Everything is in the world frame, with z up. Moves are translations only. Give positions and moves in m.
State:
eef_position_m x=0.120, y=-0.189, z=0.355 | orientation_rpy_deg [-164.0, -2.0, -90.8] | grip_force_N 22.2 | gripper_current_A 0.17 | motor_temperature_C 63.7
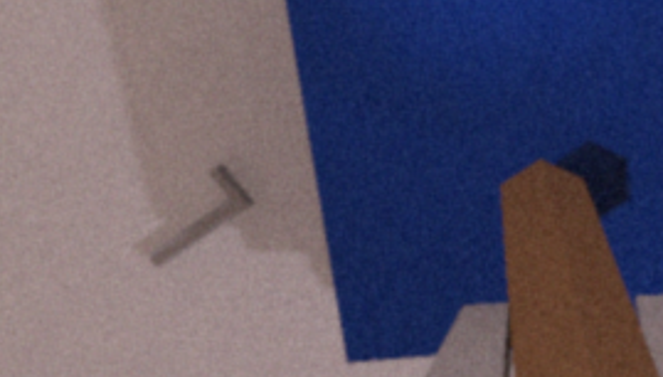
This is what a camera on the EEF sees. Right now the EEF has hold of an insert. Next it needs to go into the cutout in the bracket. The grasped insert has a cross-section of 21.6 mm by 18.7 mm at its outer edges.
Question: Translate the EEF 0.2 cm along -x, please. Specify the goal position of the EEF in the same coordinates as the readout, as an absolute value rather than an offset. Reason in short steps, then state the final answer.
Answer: Now at x=0.120, y=-0.189, z=0.355
Move by x=-0.002, y=0.000, z=0.000
x: 0.120 - 0.002 = 0.118
y: -0.189 + 0.000 = -0.189
z: 0.355 + 0.000 = 0.355
Answer: x=0.118, y=-0.189, z=0.355
